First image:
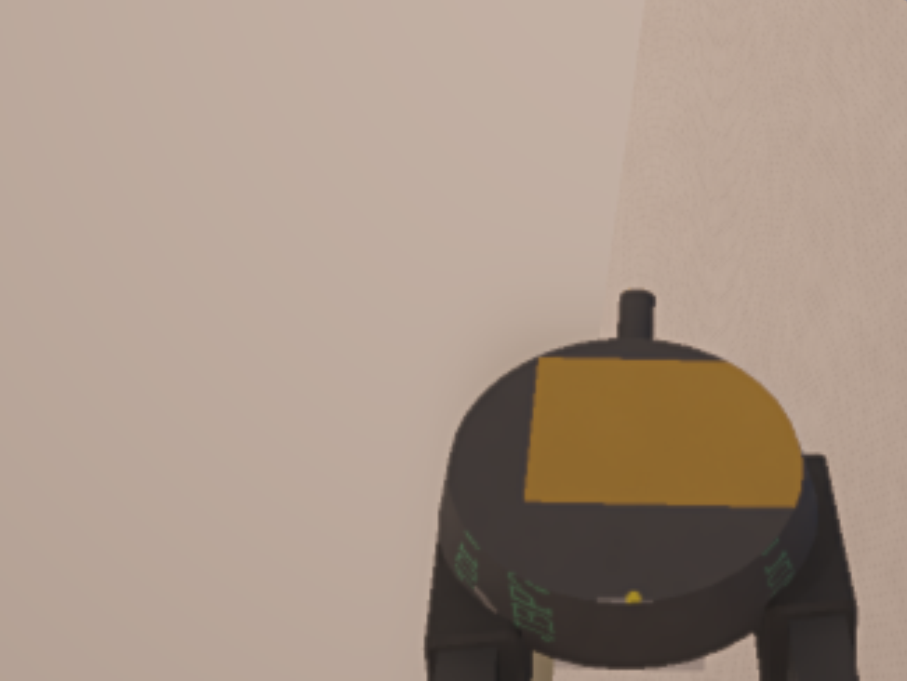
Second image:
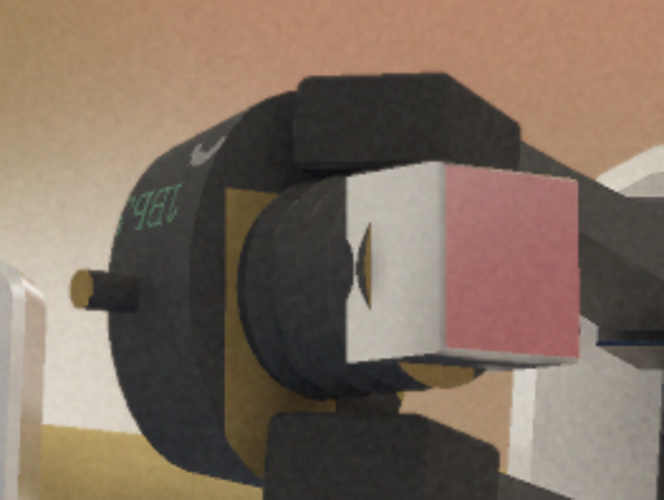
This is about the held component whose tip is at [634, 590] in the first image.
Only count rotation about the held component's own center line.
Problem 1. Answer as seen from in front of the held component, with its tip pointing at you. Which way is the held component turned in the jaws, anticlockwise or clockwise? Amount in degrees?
Anticlockwise, 6°

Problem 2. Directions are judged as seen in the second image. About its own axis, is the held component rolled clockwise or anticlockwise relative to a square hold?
Anticlockwise

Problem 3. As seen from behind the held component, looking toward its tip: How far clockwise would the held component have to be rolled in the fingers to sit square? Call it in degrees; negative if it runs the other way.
-6
